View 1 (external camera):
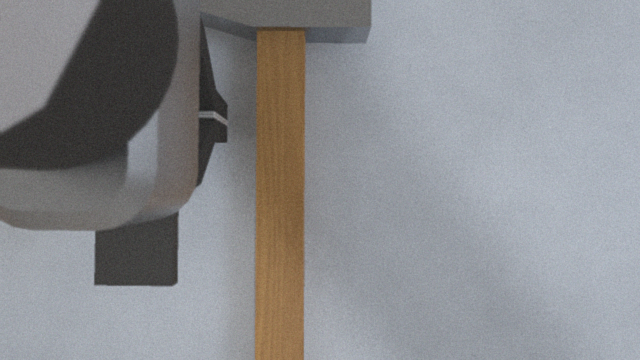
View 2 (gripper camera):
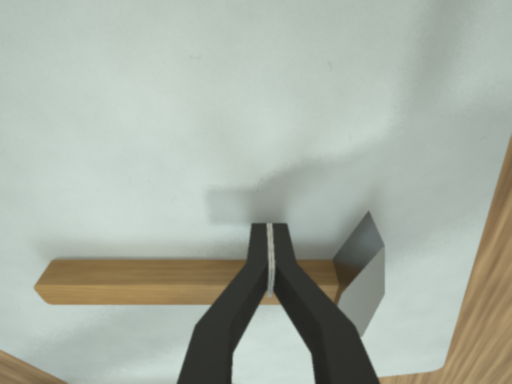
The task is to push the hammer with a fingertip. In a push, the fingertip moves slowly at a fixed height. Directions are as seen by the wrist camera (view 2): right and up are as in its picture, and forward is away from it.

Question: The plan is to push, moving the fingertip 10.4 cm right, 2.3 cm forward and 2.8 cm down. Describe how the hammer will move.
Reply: It slides, and turns clockwise by about 65° (seen from above).
